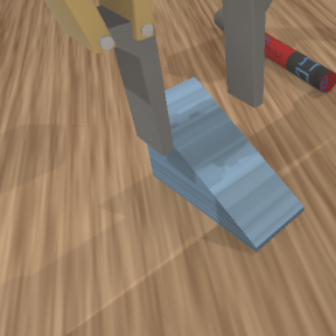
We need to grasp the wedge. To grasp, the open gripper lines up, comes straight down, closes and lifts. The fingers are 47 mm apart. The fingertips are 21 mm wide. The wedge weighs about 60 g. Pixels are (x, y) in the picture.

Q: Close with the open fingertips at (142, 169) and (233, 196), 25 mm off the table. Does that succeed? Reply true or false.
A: false
